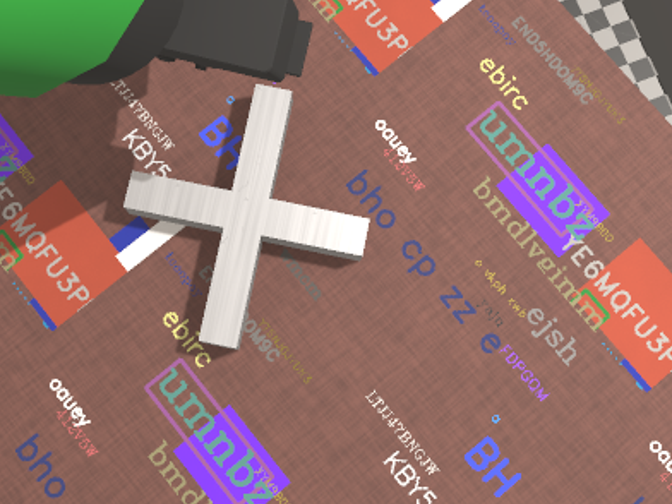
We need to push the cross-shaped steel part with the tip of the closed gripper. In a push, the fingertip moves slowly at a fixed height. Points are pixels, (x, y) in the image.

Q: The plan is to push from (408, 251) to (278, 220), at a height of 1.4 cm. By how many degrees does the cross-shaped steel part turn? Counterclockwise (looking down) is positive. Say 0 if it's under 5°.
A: 0
